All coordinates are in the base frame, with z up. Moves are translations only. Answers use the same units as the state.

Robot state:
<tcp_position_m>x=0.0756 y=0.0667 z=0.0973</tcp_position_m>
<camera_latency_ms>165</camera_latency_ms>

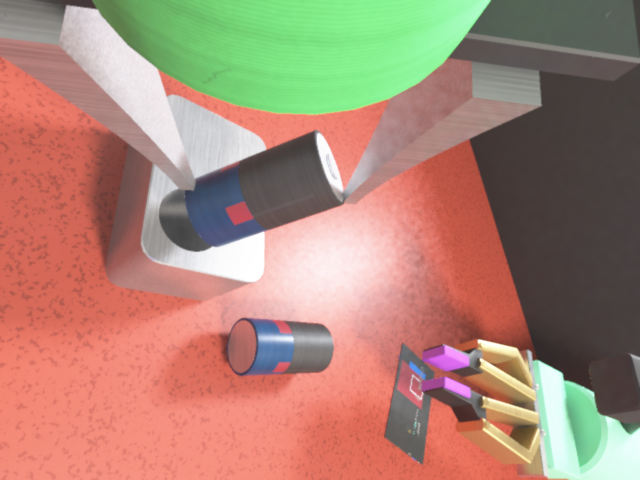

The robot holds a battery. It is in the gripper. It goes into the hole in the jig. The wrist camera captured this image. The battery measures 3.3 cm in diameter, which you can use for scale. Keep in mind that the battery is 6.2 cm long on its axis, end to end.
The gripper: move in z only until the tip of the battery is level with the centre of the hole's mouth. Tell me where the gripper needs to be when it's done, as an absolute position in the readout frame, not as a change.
x=0.0756 y=0.0667 z=0.0777
